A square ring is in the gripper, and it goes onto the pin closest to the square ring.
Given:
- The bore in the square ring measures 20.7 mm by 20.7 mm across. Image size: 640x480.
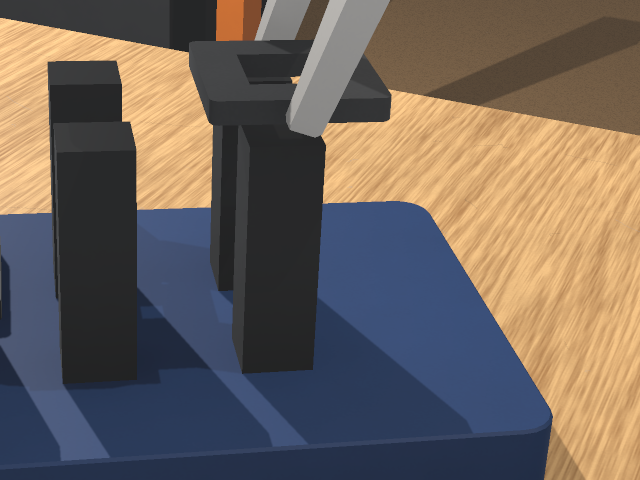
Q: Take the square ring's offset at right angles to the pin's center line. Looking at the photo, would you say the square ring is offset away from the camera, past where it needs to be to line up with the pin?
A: Yes

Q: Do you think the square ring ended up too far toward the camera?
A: No

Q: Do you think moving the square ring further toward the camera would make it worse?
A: No
